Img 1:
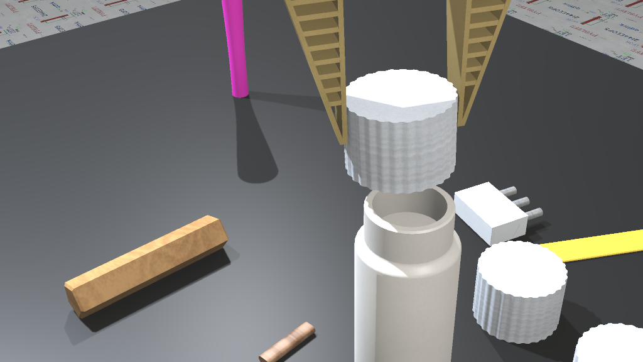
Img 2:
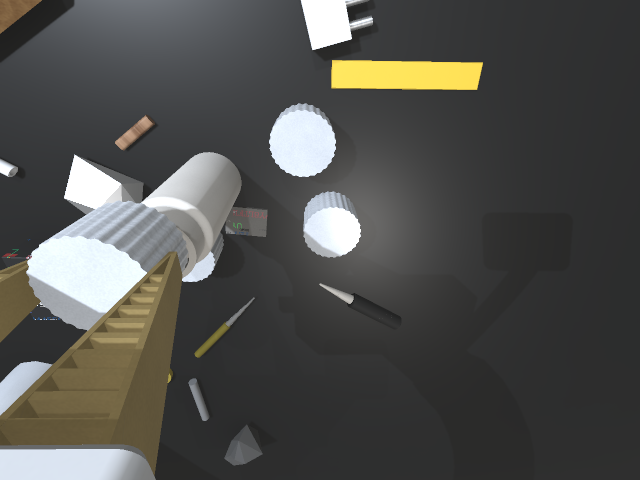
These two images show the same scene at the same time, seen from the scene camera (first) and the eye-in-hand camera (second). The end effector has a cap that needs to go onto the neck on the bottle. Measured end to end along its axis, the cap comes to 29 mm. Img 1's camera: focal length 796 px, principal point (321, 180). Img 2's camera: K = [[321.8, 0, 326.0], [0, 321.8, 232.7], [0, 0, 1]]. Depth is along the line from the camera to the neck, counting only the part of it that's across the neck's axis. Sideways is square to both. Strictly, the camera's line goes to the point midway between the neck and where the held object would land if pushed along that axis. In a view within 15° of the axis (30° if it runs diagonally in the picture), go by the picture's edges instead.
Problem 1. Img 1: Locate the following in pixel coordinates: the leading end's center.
(400, 162)
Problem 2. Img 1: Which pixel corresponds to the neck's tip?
(409, 204)
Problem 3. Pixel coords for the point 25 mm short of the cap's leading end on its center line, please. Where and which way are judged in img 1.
(399, 104)
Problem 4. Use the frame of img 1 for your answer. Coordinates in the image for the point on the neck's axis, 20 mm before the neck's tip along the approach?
(411, 159)
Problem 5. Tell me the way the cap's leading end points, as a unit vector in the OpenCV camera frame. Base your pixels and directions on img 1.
[0.07, 0.83, 0.55]
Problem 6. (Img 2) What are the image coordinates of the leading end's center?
(137, 246)
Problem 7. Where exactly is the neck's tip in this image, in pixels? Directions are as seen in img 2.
(157, 253)
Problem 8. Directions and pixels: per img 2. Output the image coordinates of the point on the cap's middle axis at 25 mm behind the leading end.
(101, 282)
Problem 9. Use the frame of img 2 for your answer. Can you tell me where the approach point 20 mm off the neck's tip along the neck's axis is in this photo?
(138, 279)
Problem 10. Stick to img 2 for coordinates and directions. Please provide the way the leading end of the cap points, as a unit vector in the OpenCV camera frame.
[-0.01, -0.46, 0.89]
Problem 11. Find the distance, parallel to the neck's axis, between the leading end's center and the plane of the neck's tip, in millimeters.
11.9 mm
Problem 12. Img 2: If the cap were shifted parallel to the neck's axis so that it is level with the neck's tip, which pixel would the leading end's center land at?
(149, 233)
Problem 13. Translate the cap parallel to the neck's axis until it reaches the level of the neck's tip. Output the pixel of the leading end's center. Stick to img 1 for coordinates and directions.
(399, 188)
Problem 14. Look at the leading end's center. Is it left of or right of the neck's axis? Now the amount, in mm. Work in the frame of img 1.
Left, 4.2 mm
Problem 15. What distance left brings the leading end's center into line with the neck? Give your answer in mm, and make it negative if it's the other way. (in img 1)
-4.2
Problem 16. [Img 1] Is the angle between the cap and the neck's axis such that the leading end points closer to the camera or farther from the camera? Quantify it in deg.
Closer, 1°
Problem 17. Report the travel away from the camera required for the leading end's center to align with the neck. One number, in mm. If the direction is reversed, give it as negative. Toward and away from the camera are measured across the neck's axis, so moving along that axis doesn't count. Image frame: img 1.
-10.0
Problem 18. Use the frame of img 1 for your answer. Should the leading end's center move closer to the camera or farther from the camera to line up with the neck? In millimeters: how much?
Closer, 10.0 mm
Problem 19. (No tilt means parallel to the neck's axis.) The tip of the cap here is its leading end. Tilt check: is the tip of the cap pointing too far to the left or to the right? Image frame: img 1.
right
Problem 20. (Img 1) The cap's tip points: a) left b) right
b
